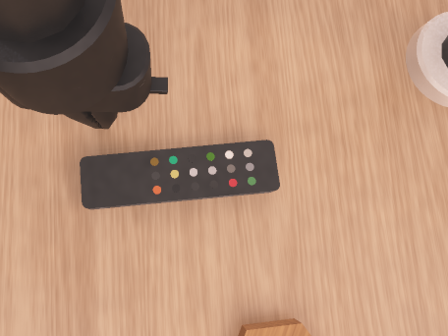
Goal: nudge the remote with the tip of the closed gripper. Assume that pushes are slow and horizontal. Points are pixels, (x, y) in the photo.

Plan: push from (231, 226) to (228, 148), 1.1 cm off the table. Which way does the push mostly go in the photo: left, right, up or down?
up

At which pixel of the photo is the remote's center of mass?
(178, 174)

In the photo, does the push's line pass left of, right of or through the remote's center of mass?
Right of it

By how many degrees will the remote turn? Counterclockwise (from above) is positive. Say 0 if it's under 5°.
27
